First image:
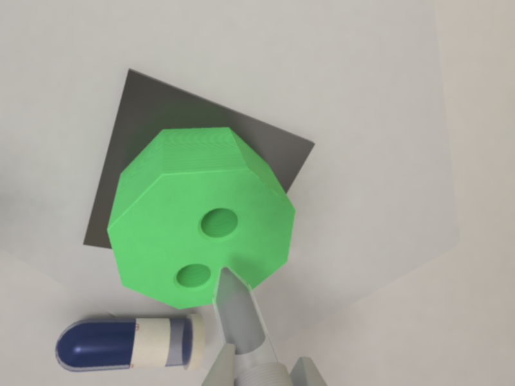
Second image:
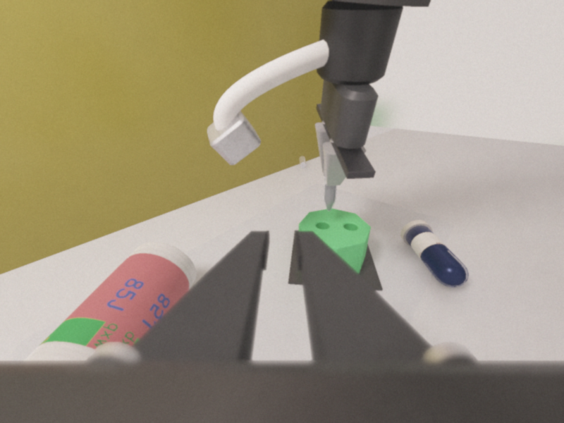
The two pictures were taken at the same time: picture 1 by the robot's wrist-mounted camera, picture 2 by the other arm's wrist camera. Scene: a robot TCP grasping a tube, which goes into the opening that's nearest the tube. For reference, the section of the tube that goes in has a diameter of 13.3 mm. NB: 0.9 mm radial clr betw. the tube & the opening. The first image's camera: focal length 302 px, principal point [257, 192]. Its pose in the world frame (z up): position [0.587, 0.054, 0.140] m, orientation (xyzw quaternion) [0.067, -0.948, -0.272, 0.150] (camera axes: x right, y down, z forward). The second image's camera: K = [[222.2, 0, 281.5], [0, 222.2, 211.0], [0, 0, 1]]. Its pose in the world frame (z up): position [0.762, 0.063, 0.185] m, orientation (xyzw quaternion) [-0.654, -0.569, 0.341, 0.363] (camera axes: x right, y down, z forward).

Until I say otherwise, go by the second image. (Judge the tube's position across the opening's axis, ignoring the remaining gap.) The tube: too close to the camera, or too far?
Too far
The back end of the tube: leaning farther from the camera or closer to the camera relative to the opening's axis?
Farther
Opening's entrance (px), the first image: [220, 225]
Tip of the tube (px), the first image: [224, 268]
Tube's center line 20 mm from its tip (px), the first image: [238, 315]
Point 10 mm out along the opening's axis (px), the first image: [224, 242]
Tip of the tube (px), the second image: [328, 210]
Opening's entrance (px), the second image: [322, 224]
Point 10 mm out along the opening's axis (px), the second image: [323, 217]
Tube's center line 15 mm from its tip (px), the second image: [329, 197]
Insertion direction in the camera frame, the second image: [0.03, 0.86, 0.50]
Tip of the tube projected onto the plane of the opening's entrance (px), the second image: [327, 224]
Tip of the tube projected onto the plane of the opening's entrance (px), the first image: [217, 236]
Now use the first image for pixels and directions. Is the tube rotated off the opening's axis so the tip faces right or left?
Left
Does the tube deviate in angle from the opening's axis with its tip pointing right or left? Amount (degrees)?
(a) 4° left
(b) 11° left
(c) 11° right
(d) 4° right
a
